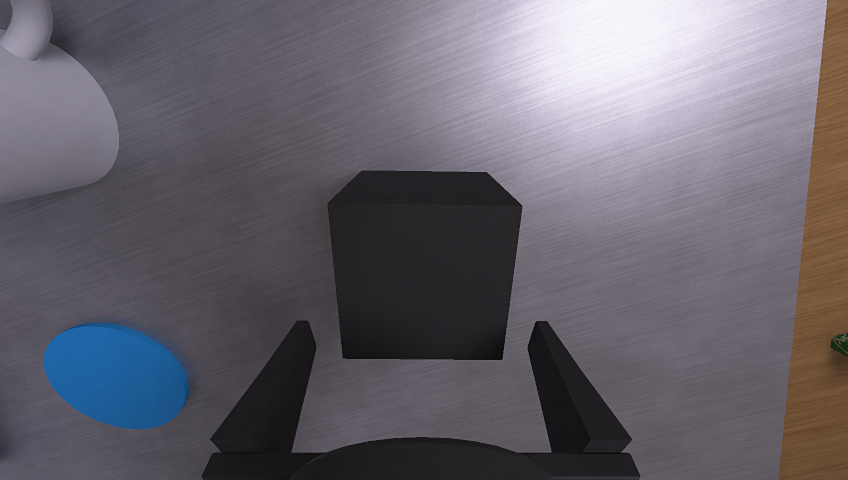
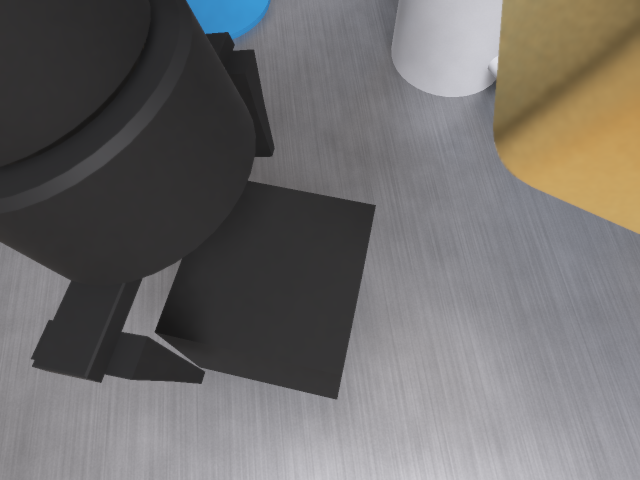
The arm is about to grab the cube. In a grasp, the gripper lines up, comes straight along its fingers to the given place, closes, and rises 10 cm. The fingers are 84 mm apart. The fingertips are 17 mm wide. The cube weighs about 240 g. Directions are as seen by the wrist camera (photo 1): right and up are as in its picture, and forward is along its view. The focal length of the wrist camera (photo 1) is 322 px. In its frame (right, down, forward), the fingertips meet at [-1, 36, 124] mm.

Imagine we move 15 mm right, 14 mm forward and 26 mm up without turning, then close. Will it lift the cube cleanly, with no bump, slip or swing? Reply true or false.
false

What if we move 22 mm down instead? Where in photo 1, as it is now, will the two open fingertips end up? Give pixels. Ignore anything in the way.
[312, 390] and [531, 391]

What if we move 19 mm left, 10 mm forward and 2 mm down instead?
[275, 332] and [478, 332]
